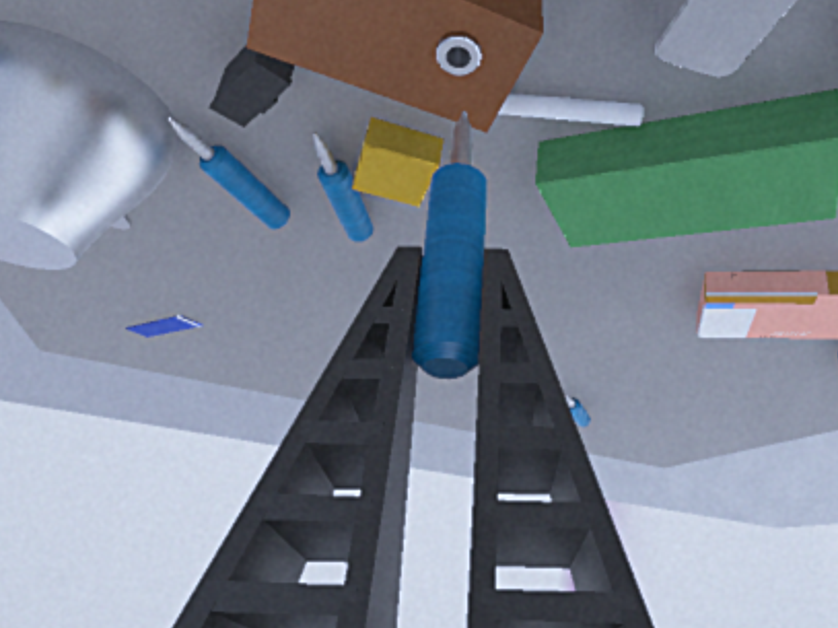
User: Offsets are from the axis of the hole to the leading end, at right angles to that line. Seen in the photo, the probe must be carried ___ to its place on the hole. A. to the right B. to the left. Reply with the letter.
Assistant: B

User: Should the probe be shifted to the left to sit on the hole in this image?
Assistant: Yes

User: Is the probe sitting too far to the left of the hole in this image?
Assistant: No

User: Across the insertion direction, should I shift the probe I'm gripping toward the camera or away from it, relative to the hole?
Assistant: I should shift it toward the camera.

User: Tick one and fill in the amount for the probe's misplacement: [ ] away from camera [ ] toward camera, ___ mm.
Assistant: Away from camera, 3.1 mm

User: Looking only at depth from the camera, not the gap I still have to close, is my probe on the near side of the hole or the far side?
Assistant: It's on the far side.
